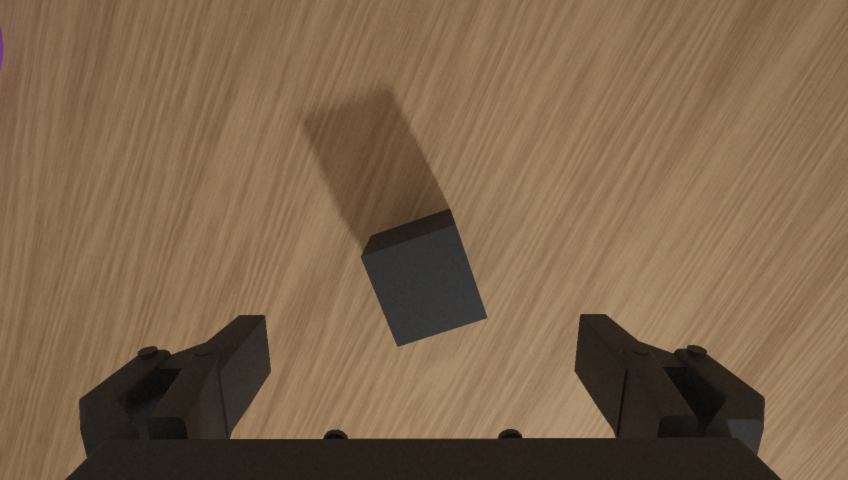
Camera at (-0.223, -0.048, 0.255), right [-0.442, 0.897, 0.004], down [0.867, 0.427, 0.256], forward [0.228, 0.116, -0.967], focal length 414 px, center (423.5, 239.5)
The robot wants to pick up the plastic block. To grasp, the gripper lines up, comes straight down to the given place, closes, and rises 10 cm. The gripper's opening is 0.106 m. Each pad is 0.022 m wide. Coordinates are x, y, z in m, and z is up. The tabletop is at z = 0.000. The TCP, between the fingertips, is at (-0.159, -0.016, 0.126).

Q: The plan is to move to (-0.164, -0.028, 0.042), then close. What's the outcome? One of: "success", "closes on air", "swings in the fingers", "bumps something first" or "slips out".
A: success
